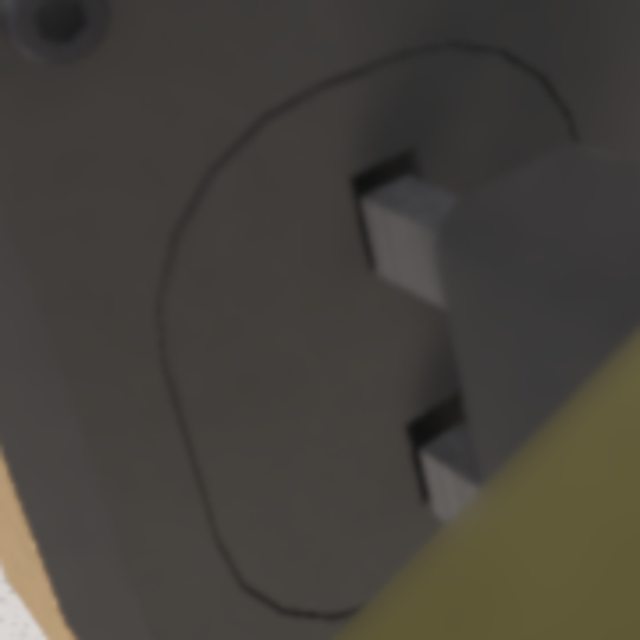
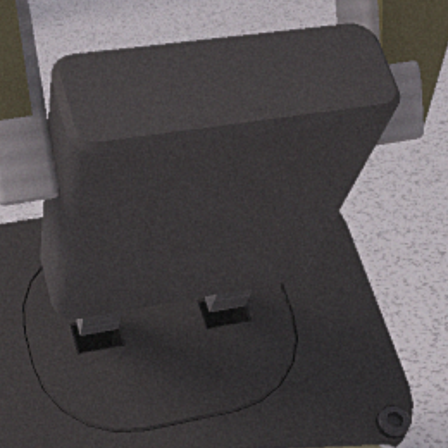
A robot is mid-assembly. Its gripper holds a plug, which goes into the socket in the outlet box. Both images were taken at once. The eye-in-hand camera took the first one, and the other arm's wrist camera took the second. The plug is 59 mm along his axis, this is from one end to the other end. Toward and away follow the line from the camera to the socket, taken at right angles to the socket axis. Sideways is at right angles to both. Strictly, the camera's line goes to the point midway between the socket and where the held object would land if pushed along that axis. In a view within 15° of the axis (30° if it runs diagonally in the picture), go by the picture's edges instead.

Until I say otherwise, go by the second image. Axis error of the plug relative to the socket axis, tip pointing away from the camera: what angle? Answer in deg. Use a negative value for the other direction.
0.9
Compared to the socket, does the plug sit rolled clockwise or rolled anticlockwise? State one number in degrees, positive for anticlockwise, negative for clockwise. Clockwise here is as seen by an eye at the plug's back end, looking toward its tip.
0.0
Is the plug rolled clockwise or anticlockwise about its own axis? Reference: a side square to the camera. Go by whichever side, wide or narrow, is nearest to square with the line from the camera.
anticlockwise
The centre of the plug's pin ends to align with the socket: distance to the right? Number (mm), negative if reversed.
0.6
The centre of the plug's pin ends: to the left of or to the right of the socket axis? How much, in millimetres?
0.6 mm left
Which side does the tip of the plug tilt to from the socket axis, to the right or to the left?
left
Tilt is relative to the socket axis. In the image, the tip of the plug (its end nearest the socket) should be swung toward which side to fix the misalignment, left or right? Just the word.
right
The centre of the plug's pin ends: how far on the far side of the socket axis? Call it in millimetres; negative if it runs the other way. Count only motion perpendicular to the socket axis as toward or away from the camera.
1.0
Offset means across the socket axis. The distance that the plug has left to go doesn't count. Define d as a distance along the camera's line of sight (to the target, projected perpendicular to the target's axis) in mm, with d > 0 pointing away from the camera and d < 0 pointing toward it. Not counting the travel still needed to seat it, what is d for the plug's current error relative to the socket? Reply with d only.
1.0
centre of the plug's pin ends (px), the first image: [418, 349]
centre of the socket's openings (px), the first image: [419, 332]
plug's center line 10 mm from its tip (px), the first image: [498, 395]
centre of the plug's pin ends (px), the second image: [160, 311]
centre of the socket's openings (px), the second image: [162, 322]
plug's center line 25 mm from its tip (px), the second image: [184, 234]
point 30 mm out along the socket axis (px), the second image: [185, 226]
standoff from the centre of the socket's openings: 1.8 mm
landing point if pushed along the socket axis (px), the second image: [159, 315]
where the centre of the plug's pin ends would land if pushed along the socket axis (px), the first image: [406, 341]
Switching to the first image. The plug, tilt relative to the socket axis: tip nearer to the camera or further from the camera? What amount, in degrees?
0.0 degrees
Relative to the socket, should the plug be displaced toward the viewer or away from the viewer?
Away from the viewer
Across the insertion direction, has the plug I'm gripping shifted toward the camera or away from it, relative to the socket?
It has shifted toward the camera.
